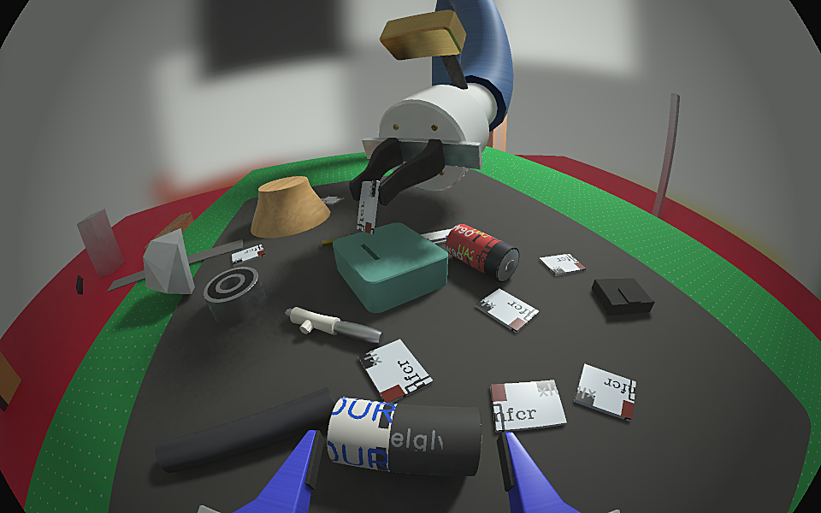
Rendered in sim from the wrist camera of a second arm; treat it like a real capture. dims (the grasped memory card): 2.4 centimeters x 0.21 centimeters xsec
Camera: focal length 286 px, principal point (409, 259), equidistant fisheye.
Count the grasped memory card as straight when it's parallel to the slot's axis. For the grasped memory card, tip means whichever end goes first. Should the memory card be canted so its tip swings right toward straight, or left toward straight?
Right

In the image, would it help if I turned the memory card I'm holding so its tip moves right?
Yes

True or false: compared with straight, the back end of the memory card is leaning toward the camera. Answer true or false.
false

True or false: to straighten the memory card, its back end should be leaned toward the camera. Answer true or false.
true

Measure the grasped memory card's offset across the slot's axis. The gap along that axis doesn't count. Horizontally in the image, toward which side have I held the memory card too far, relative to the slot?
The left.

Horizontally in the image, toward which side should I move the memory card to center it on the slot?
The right.

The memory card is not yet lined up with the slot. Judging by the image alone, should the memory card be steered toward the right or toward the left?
Toward the right
